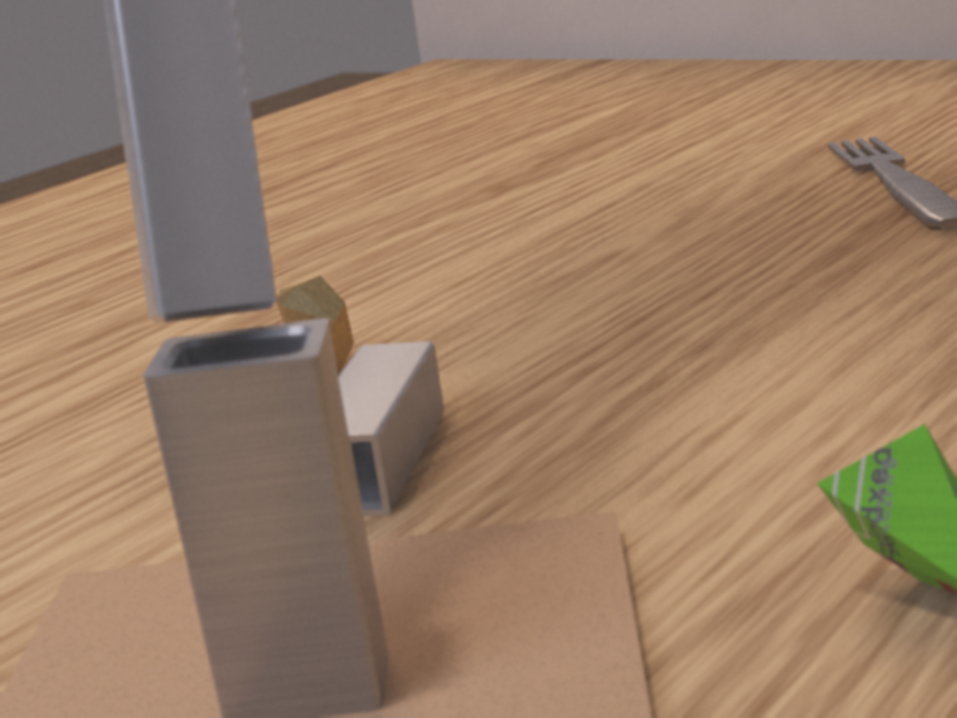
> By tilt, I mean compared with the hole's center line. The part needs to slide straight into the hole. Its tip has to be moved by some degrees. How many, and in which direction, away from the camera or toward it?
19 degrees, away from the camera.
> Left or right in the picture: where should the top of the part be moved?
Left
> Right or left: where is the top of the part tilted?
right
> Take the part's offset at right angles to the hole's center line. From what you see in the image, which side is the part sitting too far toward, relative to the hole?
The left
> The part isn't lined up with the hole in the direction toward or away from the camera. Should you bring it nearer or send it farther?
Nearer
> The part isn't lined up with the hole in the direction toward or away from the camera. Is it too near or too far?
Too far
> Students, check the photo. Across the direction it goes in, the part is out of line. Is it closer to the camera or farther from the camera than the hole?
Farther
